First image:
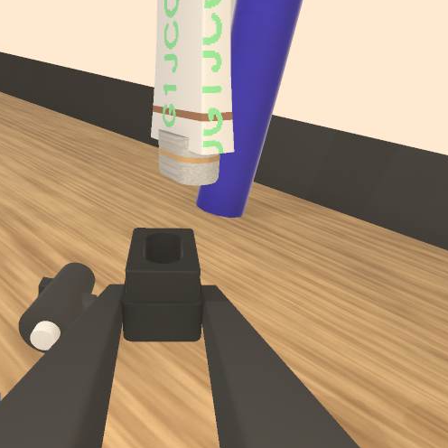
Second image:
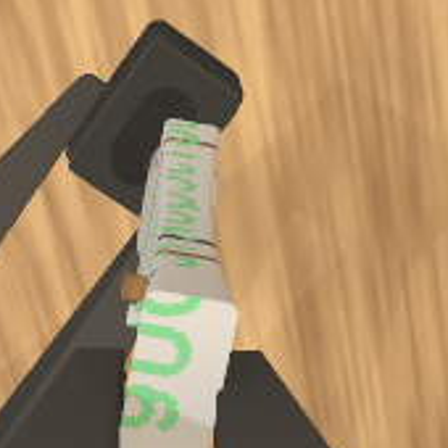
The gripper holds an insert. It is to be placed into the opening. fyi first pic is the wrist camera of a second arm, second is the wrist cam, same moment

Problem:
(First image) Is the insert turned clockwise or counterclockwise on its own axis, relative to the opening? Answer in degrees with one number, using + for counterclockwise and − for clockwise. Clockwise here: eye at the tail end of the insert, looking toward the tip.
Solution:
25.6
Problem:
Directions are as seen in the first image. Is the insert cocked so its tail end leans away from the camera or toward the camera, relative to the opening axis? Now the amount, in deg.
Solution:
0.0°
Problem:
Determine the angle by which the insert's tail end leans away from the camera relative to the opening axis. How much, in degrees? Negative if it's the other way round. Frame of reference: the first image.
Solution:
0.0
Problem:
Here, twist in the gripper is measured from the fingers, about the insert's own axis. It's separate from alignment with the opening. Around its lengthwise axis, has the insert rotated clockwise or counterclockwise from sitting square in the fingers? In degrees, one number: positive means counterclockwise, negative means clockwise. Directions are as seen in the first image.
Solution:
-9.4
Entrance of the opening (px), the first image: (163, 246)
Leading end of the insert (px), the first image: (187, 175)
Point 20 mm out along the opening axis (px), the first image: (163, 185)
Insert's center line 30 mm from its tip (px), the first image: (189, 55)
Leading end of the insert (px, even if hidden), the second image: (177, 194)
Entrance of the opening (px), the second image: (152, 137)
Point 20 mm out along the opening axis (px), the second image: (150, 165)
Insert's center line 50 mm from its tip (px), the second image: (172, 305)
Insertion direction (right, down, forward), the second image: [0.02, -0.35, 0.94]
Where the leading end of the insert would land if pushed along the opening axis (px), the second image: (177, 159)
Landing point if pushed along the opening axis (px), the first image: (184, 248)
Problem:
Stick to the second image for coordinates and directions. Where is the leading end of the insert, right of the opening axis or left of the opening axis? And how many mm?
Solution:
Right, 5.1 mm
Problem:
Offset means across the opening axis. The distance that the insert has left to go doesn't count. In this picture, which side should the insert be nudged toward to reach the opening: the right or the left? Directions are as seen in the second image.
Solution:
It should be nudged toward the left.
